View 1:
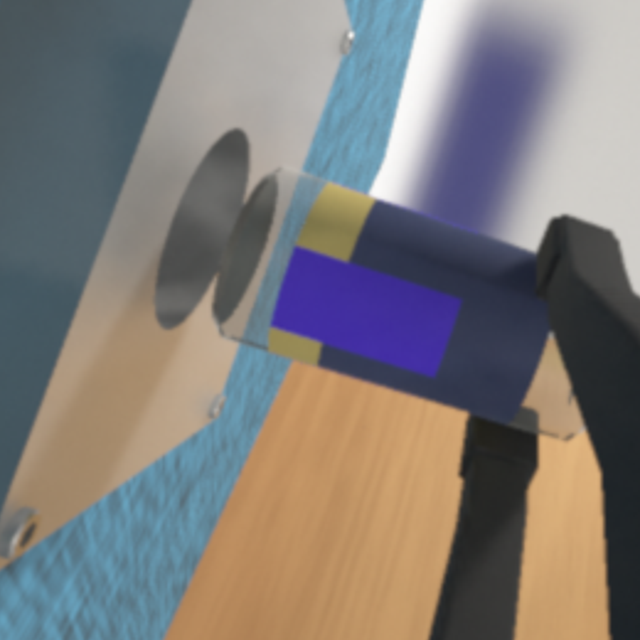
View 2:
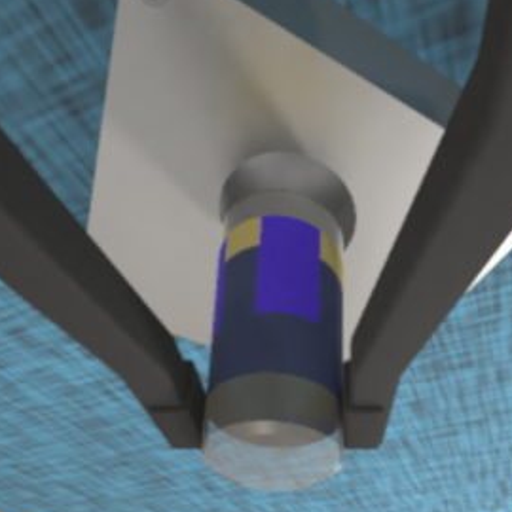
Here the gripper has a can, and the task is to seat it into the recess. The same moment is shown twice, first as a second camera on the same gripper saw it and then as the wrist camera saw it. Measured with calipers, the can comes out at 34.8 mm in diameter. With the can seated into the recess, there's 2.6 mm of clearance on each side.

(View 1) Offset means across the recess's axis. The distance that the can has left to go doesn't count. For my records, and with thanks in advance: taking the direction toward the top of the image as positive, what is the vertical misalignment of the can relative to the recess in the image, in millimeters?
-1.2 mm
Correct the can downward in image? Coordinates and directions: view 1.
No
